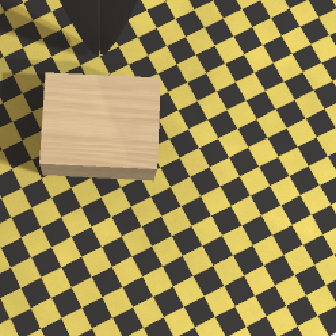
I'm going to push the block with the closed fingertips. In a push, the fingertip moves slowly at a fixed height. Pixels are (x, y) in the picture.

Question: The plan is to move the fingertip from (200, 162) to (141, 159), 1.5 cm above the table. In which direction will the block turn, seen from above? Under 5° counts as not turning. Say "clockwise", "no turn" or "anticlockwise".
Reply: clockwise
